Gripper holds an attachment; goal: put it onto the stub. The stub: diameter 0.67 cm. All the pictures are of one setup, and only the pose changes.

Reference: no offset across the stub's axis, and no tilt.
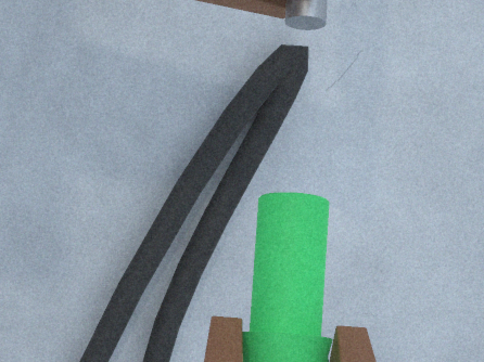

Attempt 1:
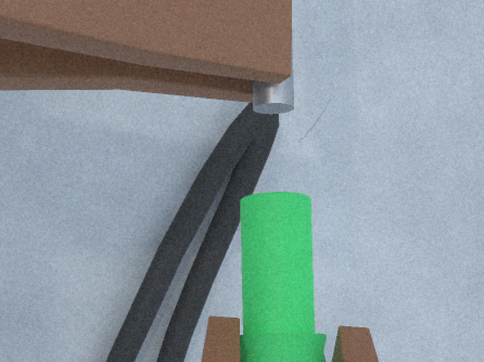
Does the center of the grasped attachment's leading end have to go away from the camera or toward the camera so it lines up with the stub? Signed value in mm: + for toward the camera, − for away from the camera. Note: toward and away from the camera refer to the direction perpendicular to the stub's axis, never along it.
-0.1
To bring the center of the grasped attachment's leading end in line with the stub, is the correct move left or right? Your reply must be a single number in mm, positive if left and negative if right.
0.0
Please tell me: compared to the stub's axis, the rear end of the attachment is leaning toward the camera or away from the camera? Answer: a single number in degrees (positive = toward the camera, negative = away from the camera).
0

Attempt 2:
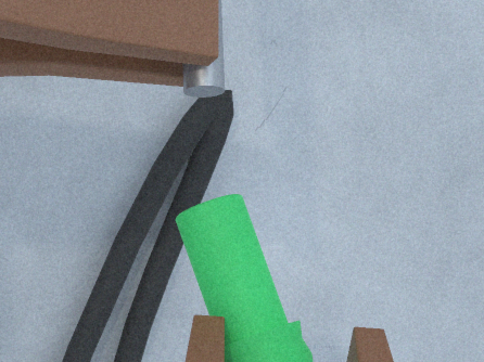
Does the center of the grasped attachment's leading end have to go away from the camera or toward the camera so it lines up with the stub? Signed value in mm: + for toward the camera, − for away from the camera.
1.2
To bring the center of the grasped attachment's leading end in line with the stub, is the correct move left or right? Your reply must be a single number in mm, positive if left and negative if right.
0.0
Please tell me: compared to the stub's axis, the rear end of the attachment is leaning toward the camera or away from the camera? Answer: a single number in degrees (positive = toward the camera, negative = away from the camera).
-1

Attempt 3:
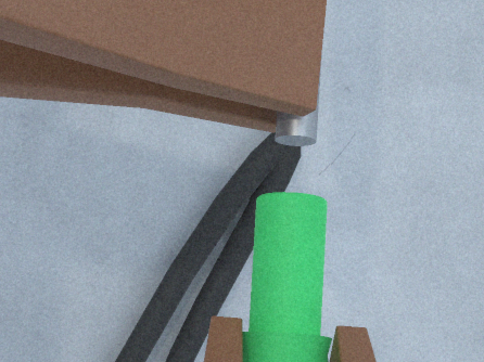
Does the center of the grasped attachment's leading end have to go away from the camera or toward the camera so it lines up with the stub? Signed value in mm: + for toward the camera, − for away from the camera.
0.1
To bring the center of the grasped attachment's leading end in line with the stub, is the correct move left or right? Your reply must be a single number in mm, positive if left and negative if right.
0.0
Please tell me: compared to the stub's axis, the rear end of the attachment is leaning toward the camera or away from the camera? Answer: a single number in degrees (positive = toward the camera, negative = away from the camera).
-1

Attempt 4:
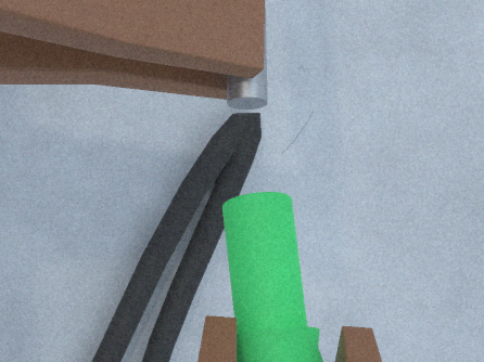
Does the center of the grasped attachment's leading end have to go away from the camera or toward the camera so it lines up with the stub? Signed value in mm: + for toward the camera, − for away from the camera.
0.1
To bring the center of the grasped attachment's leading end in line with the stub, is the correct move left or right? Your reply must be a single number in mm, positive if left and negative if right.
1.2
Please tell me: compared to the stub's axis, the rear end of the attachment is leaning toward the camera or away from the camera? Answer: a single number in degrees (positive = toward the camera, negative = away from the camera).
2

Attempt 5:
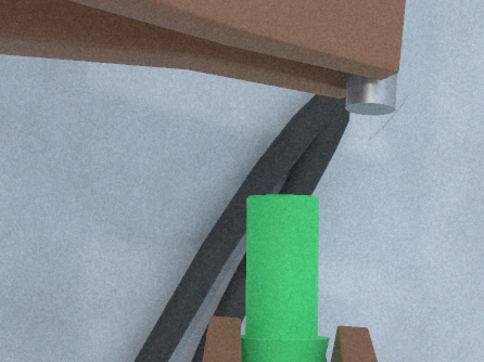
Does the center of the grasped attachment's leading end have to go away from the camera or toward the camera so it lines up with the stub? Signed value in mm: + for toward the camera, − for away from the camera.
24.9
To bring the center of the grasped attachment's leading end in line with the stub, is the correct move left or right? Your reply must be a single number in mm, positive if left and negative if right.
-11.8
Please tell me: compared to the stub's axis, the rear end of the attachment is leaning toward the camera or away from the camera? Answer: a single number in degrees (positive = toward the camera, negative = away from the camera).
-6

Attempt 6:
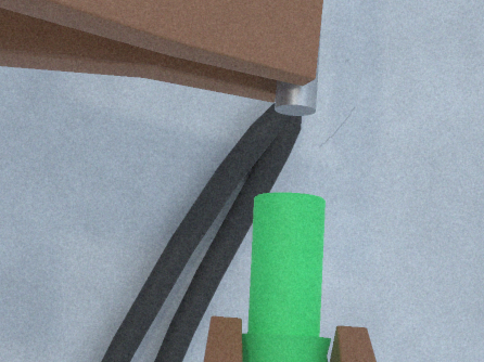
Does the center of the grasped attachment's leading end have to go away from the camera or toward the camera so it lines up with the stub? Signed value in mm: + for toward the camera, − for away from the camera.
-1.4
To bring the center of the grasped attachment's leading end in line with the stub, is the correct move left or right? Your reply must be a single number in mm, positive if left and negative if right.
0.1
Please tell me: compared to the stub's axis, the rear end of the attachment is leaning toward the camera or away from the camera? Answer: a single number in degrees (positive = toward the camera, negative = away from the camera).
-2

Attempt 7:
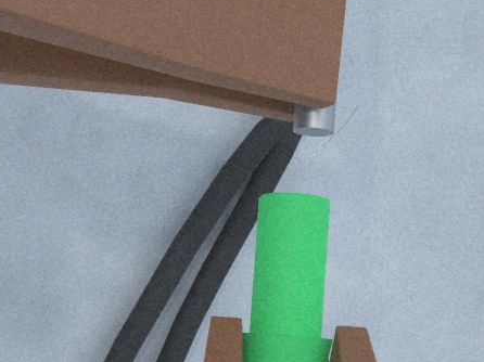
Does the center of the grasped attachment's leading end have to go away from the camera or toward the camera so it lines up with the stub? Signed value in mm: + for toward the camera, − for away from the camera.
-3.5
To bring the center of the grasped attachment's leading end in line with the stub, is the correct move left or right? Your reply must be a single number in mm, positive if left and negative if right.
-2.3
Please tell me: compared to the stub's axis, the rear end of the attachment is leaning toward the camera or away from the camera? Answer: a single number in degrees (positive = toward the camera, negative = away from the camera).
0
